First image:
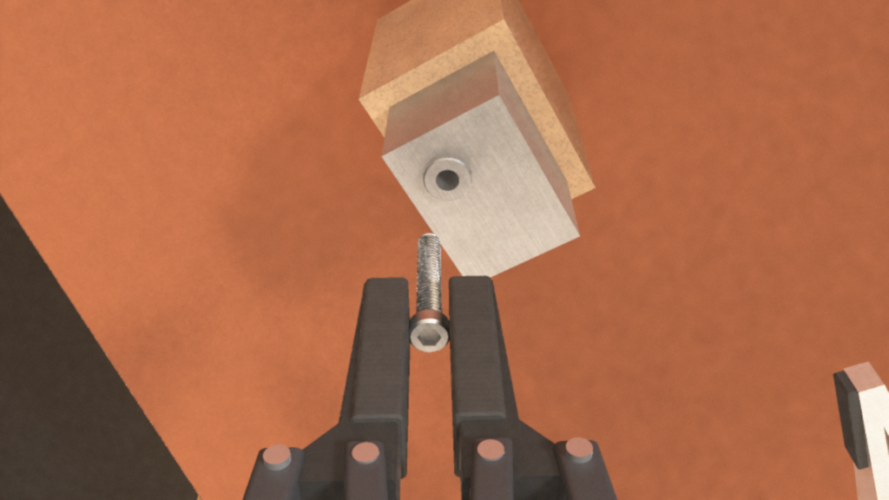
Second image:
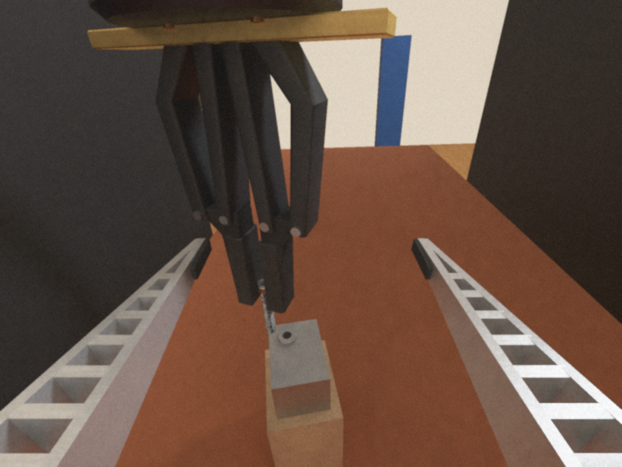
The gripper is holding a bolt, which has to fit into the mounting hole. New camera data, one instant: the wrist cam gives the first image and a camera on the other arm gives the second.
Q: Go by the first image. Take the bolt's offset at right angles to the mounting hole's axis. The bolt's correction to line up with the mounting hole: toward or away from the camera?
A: Toward

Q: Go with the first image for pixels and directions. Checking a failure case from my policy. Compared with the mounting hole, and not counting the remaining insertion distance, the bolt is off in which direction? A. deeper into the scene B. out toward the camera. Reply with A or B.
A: A

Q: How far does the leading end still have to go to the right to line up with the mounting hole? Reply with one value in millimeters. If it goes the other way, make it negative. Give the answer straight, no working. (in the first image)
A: 4.3

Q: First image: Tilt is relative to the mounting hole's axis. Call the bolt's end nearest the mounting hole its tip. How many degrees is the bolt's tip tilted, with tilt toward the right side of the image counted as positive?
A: -2°

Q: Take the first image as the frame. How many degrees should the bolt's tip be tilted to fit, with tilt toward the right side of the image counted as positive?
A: 2°
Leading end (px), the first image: [429, 242]
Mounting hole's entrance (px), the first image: [447, 180]
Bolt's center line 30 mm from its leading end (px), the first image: [429, 313]
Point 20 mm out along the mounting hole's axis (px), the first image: [446, 219]
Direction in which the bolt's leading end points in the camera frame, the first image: [-0.02, -0.54, 0.84]
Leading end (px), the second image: [271, 330]
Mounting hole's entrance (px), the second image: [286, 335]
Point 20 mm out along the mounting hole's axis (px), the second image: [284, 313]
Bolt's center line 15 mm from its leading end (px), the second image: [268, 313]
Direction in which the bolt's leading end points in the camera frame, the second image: [0.02, 0.85, 0.52]
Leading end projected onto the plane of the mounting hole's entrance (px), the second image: [273, 345]
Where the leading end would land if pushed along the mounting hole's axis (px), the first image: [430, 214]
